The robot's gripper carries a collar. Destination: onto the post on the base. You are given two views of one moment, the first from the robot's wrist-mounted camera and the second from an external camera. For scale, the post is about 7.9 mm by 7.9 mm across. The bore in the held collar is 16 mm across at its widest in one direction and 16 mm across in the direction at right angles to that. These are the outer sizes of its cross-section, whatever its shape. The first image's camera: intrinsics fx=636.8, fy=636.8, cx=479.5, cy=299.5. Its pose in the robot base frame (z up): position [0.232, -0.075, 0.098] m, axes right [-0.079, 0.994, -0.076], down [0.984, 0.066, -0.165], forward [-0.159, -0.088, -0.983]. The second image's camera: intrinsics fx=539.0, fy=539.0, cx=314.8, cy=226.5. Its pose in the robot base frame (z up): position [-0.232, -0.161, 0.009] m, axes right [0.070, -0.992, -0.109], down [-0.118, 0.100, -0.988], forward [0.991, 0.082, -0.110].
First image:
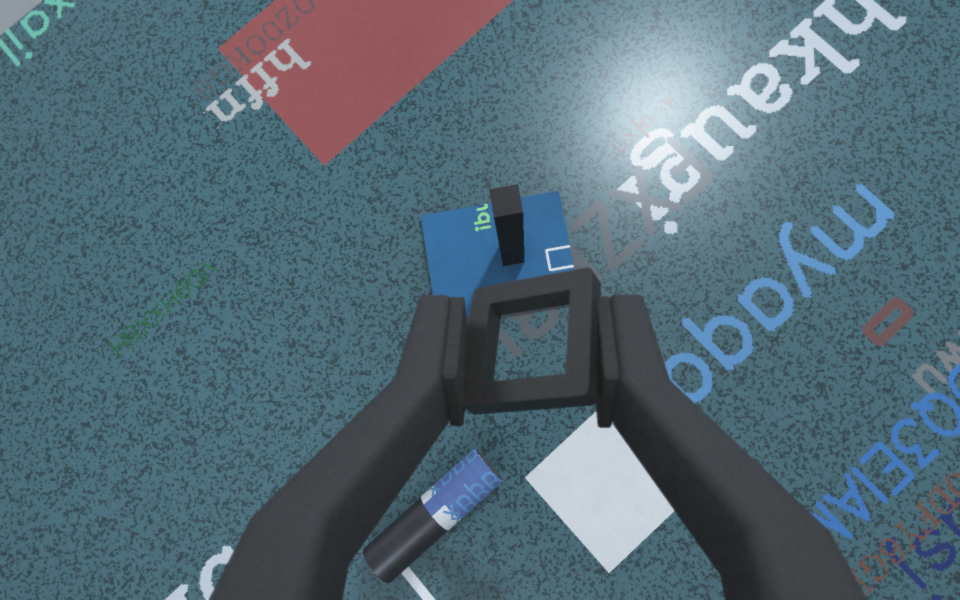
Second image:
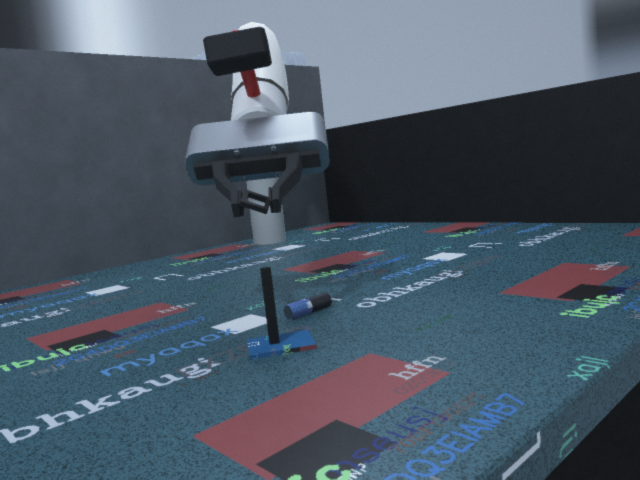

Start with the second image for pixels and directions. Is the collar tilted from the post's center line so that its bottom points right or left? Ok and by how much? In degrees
Left, 22.1°

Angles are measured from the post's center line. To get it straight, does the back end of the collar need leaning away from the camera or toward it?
Away from the camera

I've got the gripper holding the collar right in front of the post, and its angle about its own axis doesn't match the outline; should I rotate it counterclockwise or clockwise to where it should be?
Rotate it 9.9° counterclockwise.

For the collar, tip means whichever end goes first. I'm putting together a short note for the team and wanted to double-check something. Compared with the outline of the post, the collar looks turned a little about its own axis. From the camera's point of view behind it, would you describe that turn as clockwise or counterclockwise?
Clockwise

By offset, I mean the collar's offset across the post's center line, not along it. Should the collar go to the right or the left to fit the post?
It should go to the right.

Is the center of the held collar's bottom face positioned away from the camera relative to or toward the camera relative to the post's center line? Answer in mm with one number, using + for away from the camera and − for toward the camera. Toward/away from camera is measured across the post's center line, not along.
+44.2

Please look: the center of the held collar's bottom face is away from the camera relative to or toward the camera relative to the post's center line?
Away
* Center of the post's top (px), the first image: [505, 200]
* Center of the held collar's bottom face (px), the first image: [536, 347]
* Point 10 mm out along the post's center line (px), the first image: [504, 187]
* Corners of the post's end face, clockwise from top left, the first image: [488, 189], [518, 183], [523, 212], [493, 217]
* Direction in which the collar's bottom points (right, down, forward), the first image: [0.48, 0.49, 0.73]
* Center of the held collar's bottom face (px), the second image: [254, 204]
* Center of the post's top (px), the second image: [265, 268]
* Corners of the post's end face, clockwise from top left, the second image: [260, 268], [270, 266], [270, 268], [260, 269]
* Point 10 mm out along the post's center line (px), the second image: [263, 255]
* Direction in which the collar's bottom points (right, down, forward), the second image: [-0.33, 0.83, 0.45]
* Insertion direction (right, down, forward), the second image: [0.11, 0.99, 0.11]
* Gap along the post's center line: 48.2 mm
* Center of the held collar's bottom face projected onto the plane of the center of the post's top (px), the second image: [261, 259]
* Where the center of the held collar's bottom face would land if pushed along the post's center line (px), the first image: [534, 364]
